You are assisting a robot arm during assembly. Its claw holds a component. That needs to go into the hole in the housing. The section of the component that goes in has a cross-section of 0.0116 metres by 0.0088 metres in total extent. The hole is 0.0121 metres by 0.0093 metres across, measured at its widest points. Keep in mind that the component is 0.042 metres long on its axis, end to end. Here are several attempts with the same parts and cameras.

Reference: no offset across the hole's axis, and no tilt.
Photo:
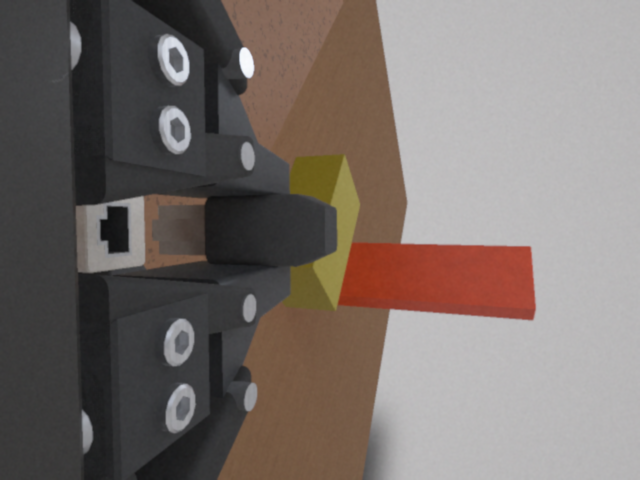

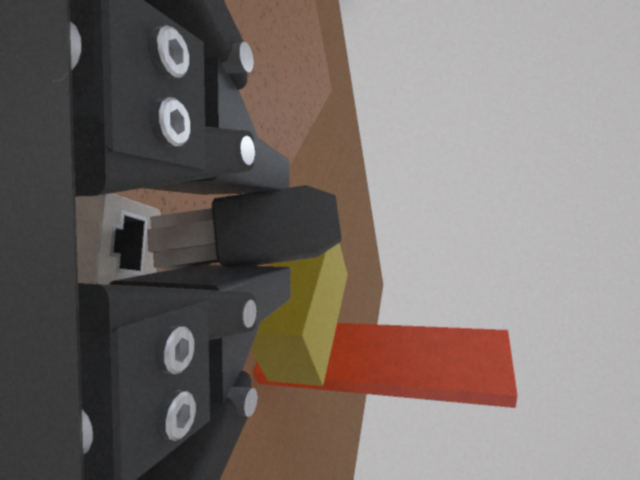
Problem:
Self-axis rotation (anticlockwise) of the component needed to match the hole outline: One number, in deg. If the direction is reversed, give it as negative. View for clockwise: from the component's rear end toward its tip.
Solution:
-2
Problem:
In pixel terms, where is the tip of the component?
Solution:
(157, 244)

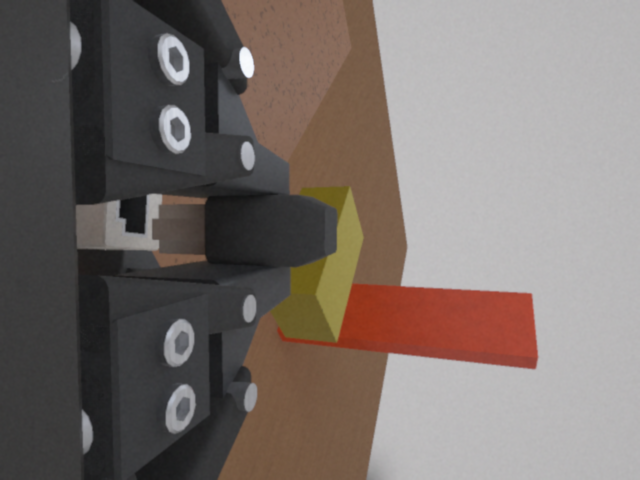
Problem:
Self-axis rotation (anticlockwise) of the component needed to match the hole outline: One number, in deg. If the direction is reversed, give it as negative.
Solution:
-6
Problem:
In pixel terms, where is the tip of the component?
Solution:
(167, 228)

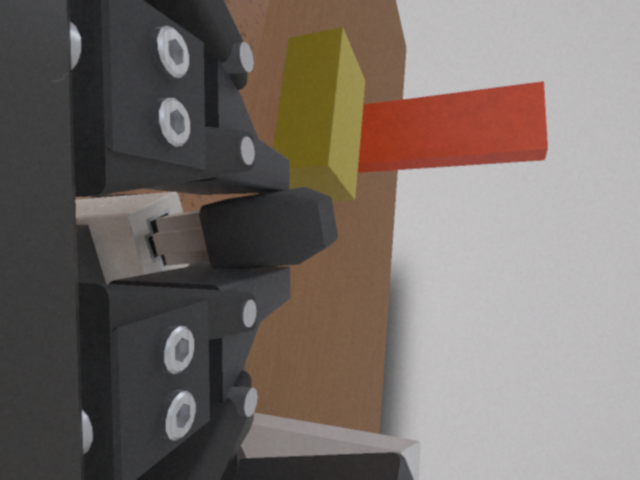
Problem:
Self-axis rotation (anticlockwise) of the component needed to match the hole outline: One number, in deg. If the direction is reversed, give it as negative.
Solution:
9
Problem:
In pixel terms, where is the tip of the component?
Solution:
(169, 239)

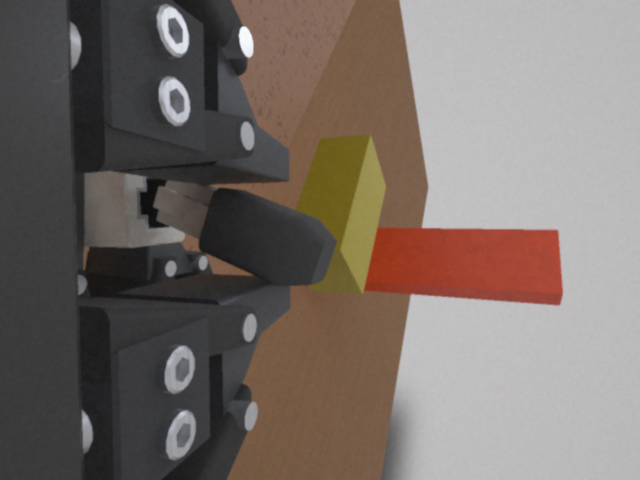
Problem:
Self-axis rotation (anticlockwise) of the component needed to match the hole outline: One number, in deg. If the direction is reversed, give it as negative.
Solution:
2
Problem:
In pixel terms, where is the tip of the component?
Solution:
(171, 197)

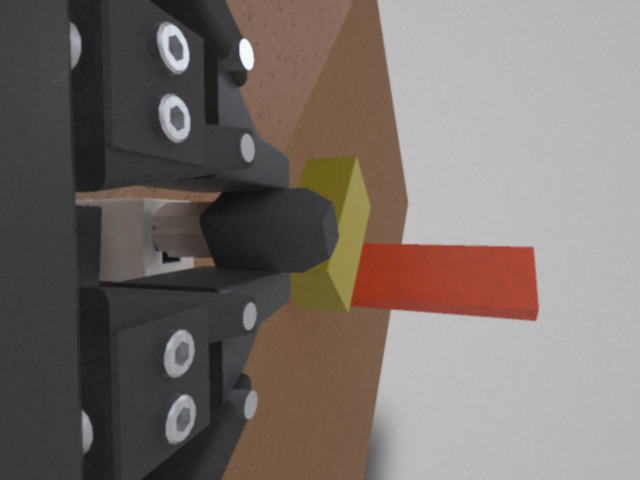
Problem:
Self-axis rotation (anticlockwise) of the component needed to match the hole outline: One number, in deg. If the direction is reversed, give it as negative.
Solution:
-31
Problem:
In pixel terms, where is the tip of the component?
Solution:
(167, 229)

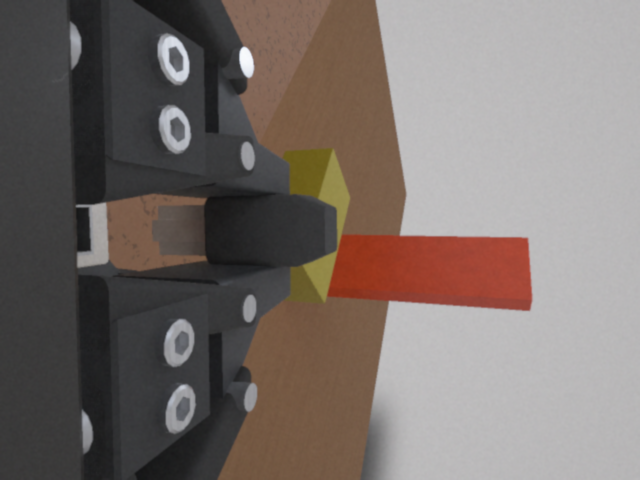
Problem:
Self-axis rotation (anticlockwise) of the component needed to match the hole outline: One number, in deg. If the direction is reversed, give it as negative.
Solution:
0
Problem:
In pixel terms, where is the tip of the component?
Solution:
(167, 229)

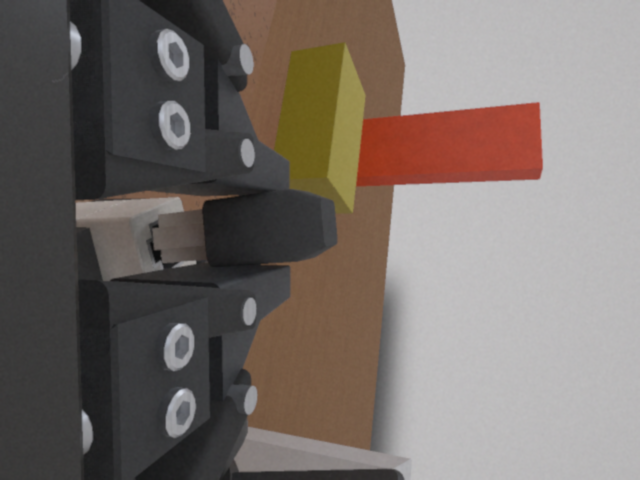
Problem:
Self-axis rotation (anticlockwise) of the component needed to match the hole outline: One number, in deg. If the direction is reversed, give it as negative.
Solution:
18
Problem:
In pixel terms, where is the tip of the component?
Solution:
(168, 238)
